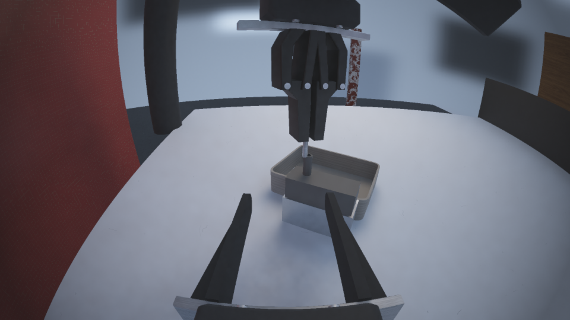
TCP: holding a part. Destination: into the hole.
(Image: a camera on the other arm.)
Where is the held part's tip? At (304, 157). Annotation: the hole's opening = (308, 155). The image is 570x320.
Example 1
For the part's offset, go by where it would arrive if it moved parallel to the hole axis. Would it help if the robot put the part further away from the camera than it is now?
Yes
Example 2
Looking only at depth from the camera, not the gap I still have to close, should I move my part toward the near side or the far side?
Toward the far side.
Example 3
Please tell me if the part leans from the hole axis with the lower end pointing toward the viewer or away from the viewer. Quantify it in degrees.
Can't tell exactly from this view: probably between 13° toward and 21° away. I'd look again from closer, or from another side.
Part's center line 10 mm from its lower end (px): (305, 146)
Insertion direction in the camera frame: [-0.01, 0.88, 0.47]
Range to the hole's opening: 19.5 cm
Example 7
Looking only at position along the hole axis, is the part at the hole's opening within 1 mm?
Yes
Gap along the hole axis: 0 mm
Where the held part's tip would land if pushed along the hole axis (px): (304, 157)
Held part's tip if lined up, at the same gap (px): (308, 154)
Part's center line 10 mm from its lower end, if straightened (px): (305, 146)
